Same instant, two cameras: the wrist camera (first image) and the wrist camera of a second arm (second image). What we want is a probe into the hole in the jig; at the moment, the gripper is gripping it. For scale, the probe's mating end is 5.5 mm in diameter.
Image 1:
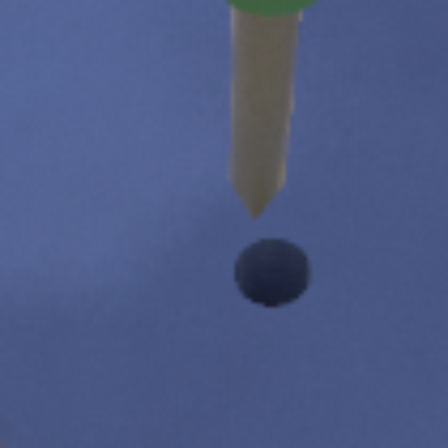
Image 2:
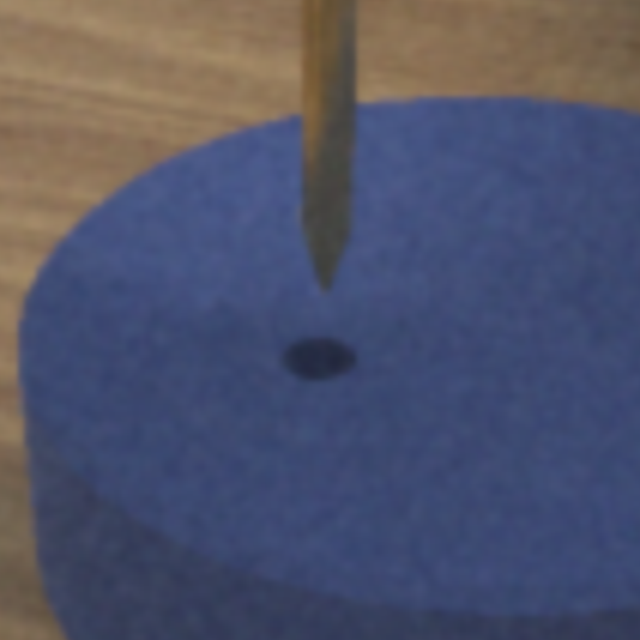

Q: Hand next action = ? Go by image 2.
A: Swing the probe's tail end 2 deg to the far side, pivoting on its leading end. Shift the probe 4 mm to the near side. Then guide it straight in.
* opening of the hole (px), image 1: (272, 272)
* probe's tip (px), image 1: (254, 215)
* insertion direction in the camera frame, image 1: [0.03, 0.46, 0.89]
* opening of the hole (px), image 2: (318, 358)
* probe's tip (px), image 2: (325, 291)
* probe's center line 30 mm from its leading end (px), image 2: (329, 38)
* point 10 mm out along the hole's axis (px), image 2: (316, 277)
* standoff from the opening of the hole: 6 mm
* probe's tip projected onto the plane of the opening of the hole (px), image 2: (326, 339)
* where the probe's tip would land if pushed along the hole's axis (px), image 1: (255, 243)
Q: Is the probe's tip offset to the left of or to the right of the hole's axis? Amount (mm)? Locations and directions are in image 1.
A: left, 2 mm
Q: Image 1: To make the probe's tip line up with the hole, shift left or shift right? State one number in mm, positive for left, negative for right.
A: -2
